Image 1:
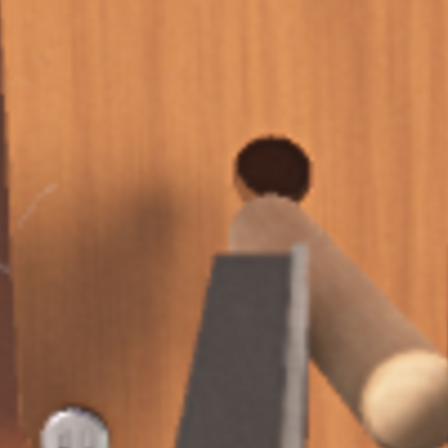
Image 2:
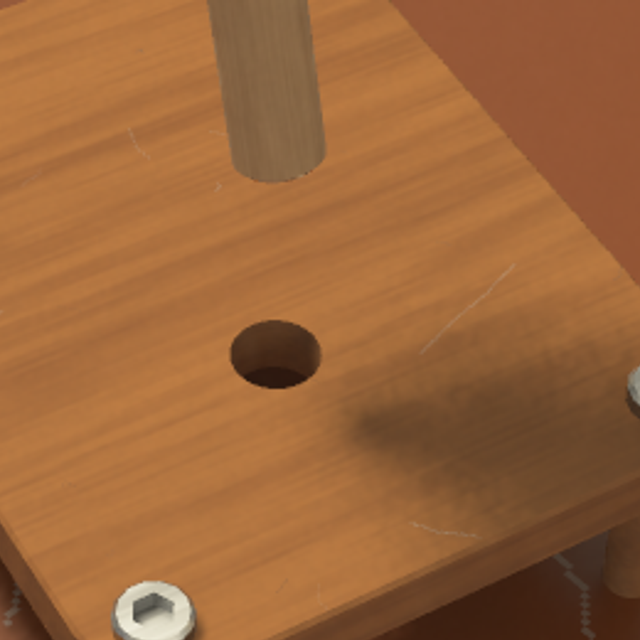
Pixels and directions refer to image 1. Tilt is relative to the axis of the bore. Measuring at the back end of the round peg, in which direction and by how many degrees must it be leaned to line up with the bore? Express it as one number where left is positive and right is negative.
+14°
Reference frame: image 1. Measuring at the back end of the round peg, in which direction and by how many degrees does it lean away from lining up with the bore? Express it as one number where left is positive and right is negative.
-14°
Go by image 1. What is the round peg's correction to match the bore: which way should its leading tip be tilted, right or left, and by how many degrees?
Right, 14 degrees
